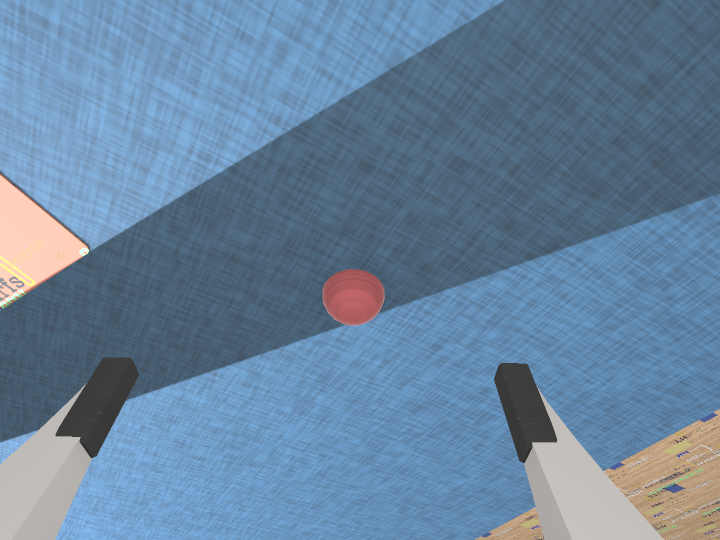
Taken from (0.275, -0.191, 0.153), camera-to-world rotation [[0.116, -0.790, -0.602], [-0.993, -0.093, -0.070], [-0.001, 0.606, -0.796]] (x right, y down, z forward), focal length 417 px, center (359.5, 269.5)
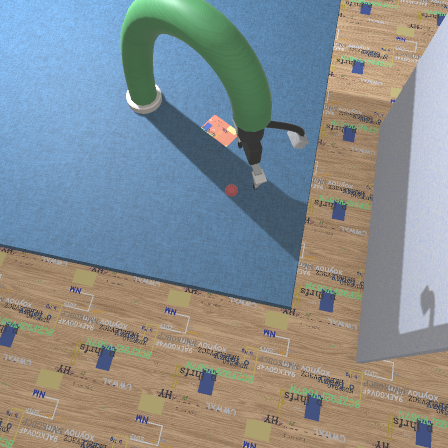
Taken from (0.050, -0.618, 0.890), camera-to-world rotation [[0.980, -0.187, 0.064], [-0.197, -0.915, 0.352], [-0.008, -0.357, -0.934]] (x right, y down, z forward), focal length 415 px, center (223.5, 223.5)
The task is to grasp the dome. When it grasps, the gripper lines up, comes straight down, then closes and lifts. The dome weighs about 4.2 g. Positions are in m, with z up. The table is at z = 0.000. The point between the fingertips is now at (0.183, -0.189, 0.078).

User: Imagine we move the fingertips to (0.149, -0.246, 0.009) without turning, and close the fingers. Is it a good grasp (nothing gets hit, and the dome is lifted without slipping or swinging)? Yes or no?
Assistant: No

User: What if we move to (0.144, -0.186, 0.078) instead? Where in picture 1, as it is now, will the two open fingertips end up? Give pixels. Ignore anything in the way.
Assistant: (150, 442) and (449, 446)

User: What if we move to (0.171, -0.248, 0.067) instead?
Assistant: (344, 376) and (649, 381)

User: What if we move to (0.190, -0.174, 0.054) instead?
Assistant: (113, 288) and (434, 293)

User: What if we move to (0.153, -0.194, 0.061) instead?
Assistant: (187, 384) and (469, 388)

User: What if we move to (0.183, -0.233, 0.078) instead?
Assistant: (296, 378) and (645, 382)

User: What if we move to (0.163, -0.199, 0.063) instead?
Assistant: (197, 373) and (492, 377)
